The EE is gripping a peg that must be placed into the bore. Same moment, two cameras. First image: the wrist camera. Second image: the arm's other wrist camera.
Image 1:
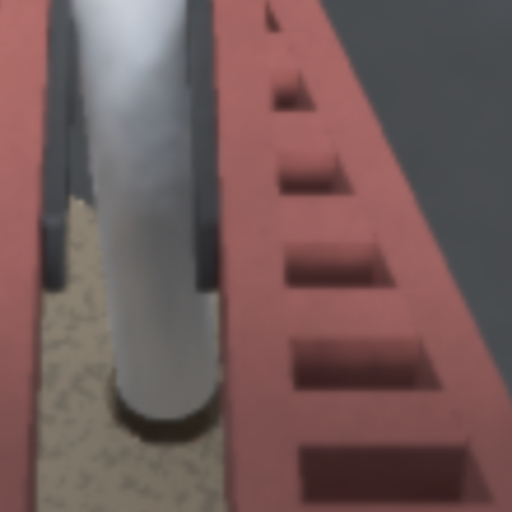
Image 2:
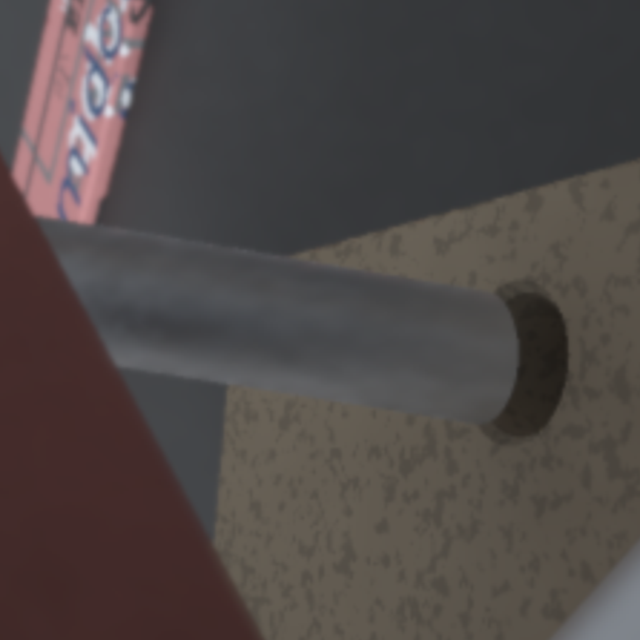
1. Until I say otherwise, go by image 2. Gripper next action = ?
Swing the peg's tail end 3° toward the top of the picture and 3° nearer to the camera, pivoting on its tip. Then guide it straight in.
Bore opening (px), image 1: (168,392)
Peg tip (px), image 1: (167,376)
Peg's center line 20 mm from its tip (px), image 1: (148,194)
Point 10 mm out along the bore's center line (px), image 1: (169,305)
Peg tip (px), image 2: (479,357)
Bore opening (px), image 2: (513,361)
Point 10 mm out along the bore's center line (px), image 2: (352,325)
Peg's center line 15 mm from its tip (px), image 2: (228,315)
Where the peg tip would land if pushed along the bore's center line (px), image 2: (512,364)
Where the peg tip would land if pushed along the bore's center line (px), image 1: (166,393)
